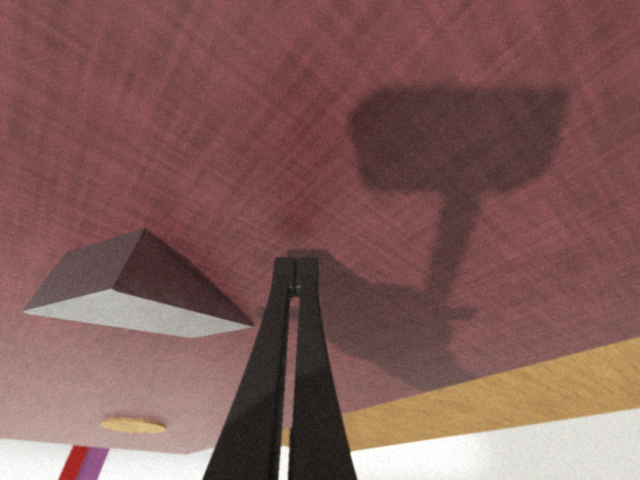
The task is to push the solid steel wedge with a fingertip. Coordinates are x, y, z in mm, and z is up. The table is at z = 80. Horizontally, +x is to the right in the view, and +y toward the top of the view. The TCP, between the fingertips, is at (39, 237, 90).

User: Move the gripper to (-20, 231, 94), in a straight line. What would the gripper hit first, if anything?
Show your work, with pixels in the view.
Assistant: Path of the gripper's tip: (297, 262) to (169, 276)
Height above the table: 10 mm to 14 mm
After 52 mm, a finger hits the solid steel wedge at (159, 303).
Answer: The solid steel wedge

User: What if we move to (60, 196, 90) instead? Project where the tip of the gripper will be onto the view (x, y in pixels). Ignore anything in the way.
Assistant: (339, 308)

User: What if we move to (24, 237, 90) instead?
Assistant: (263, 262)
